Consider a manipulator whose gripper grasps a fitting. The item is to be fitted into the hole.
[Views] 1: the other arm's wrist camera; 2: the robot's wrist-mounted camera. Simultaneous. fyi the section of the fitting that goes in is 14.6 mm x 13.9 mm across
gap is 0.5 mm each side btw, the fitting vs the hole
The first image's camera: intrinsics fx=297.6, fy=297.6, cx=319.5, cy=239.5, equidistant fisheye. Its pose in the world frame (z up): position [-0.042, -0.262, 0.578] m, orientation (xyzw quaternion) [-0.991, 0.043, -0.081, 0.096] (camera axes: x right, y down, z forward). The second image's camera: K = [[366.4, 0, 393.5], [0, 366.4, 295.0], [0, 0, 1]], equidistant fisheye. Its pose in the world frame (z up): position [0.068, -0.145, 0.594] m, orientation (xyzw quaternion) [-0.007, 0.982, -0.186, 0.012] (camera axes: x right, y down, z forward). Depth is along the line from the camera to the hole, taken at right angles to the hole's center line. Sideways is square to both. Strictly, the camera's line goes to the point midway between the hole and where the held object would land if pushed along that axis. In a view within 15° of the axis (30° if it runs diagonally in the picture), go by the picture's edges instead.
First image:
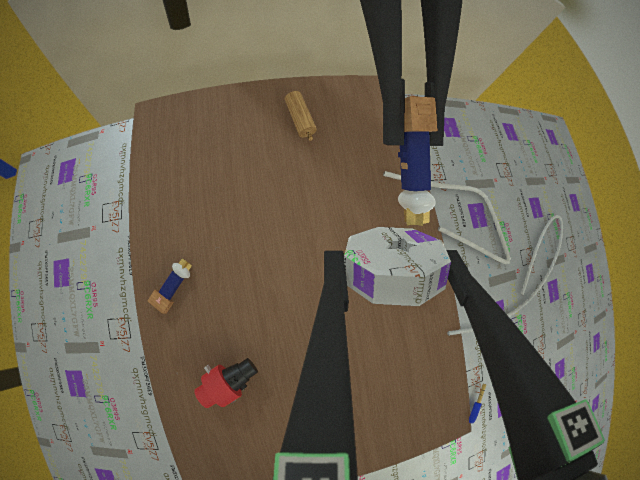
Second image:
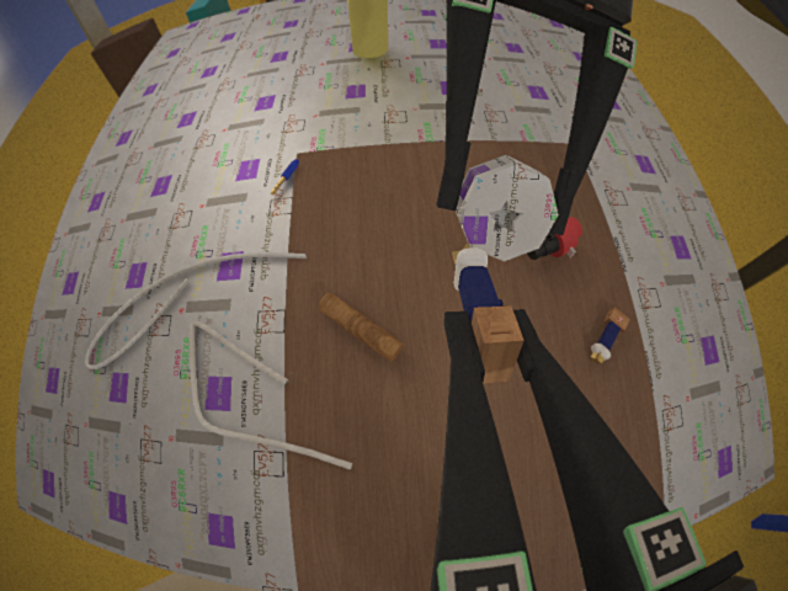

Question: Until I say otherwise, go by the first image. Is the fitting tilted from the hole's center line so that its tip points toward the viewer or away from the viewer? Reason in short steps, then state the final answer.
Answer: If it were straight, the fitting would be seen about 69° from end-on
It's seen about 76° from end-on
Its back end leans 76 - 69 = 7° away from the viewer, so its tip points toward the viewer
Final answer: toward
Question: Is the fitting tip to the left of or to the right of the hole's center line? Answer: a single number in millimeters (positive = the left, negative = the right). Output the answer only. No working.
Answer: -7.0
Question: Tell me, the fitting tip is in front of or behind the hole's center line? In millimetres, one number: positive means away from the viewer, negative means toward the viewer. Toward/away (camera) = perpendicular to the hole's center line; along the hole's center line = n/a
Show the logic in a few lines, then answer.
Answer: The first image: tip at [416, 223], hole at [400, 243]
The second image: tip at [465, 255], hole at [504, 218]
Let g be the gap along the axis, d the offset away from the first image's camera, and s the offset to the right in the first image
s ≈ 7.0 mm
In the first image it looks 12.2 mm out along the axis: 0.9 g + 0.43 d - 0.01 s = 12.2
In the second image it looks -26.5 mm across the axis (right is positive): -0.94 d - 0.34 s = -26.5
Solving: g = 1.4 mm, d = 25.7 mm
Final answer: +25.7
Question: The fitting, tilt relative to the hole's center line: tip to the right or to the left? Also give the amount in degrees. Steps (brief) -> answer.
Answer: Tip at [416, 223]
50 mm back along its center line: [413, 131]
If it were straight, that would be at [422, 131]
The difference has a component of 8.7 px to the left
At about 1.9 px/mm, that's 8.7 / 1.9 = 4.6 mm
Its back end leans asin(4.6 / 50) = 5° that way, so its tip points to the right
Final answer: right, 5°
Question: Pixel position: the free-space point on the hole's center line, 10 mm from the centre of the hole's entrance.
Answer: [402, 224]
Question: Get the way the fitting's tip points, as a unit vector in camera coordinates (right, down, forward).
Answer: [0.08, 0.96, 0.28]
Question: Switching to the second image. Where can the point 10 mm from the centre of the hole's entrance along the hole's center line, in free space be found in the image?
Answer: [510, 226]
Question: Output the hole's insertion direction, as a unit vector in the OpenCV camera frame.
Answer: [-0.01, -0.54, 0.84]
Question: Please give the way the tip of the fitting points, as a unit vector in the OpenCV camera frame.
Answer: [-0.03, -0.67, 0.74]
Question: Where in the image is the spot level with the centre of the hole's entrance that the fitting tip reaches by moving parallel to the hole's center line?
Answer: [465, 254]
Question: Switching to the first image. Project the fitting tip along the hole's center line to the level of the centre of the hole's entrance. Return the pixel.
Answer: [416, 225]
